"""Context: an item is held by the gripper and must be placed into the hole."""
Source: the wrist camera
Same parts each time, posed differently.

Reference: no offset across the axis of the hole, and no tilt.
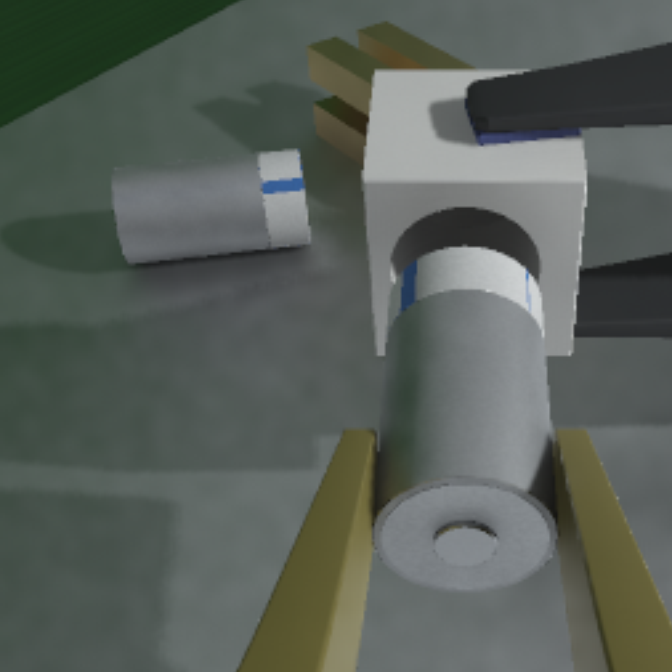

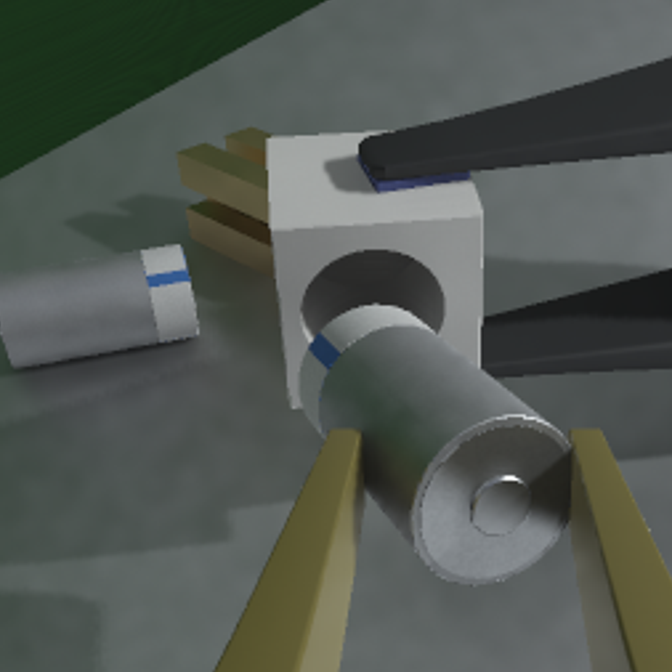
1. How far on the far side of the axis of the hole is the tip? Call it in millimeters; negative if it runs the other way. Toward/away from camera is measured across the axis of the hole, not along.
3
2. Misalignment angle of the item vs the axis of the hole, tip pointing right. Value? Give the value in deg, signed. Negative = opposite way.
-17.5
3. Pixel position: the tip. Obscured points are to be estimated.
(369, 375)

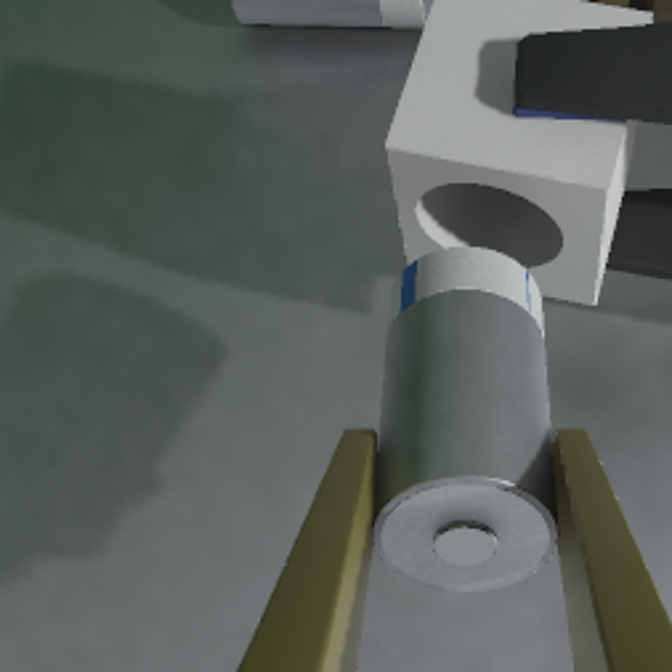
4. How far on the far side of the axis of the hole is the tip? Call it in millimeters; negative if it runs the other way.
0
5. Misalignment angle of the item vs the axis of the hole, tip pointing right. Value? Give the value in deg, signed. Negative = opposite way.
-10.4
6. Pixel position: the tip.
(465, 306)

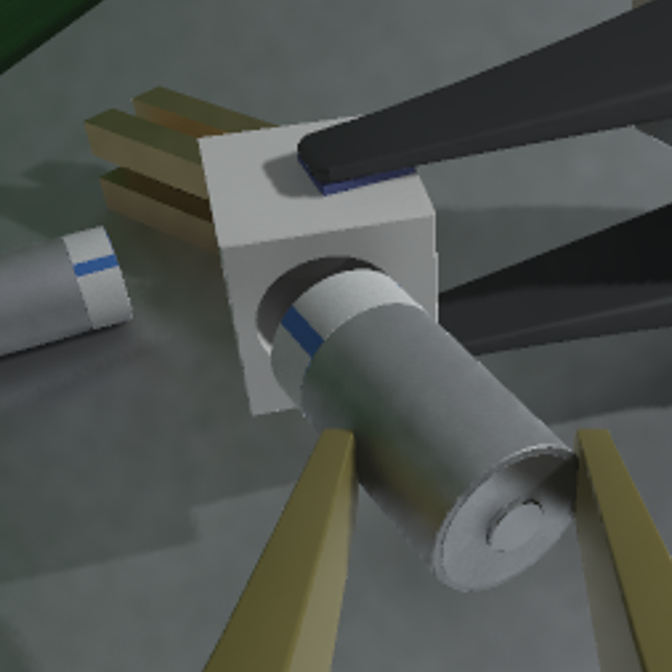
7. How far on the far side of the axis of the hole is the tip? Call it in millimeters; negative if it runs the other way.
-7
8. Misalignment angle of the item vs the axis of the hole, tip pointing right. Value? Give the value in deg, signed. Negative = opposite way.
-18.1
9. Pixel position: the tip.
(340, 337)

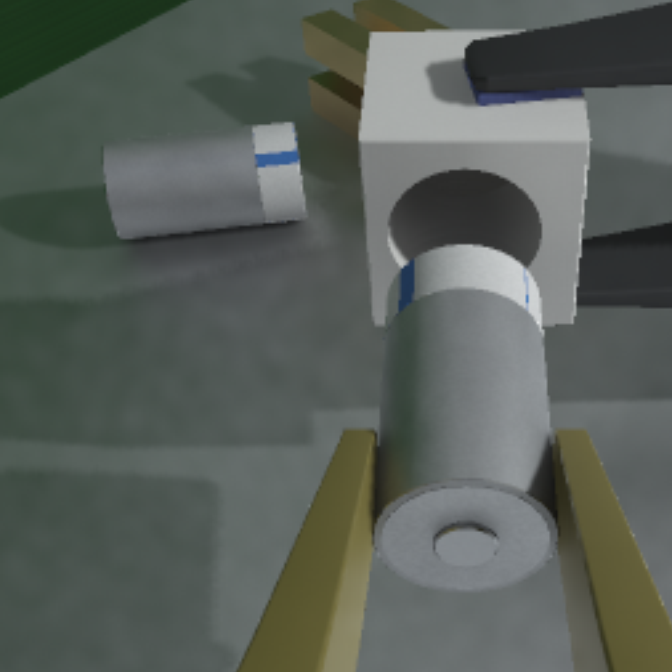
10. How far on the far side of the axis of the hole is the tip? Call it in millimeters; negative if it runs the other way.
7
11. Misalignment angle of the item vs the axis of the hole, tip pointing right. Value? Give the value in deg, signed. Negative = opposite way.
-0.2
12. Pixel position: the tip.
(463, 304)

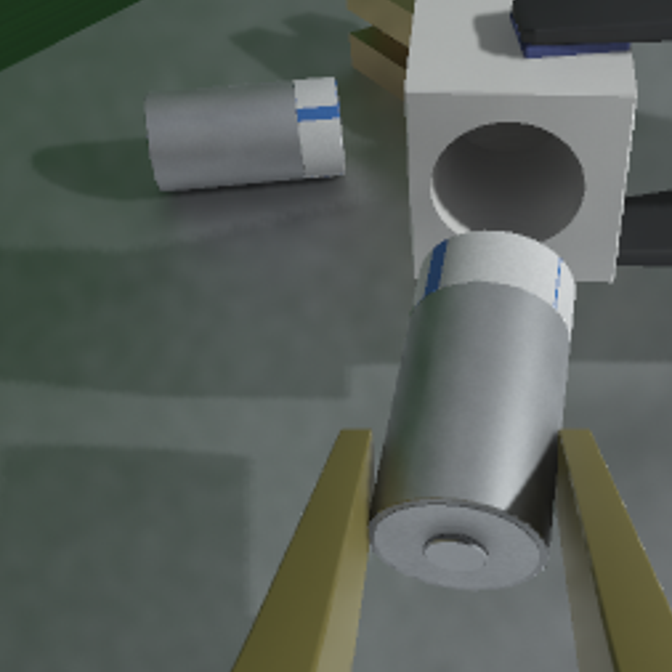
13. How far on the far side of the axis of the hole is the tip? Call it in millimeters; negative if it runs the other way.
7
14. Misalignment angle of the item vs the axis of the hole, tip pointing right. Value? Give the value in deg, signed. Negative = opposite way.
5.9
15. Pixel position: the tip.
(496, 284)

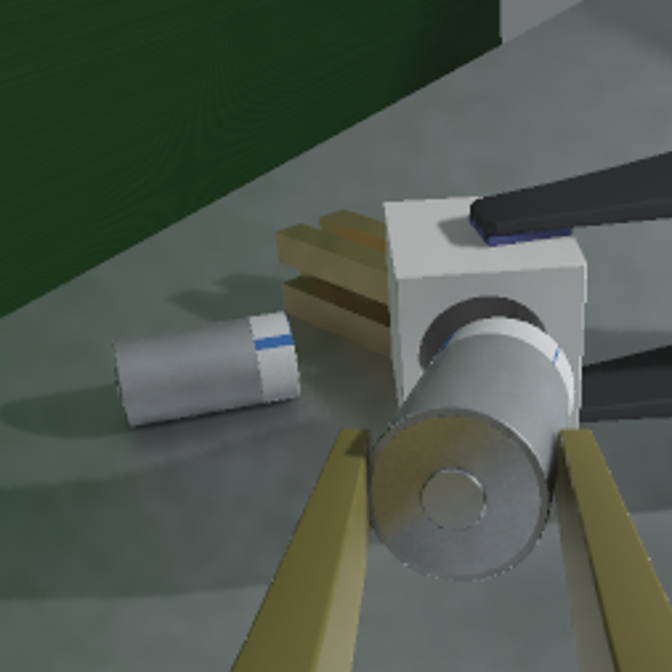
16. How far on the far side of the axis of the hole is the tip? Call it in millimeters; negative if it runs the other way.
-8
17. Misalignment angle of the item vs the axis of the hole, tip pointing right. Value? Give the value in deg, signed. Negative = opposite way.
11.8
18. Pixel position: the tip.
(501, 388)
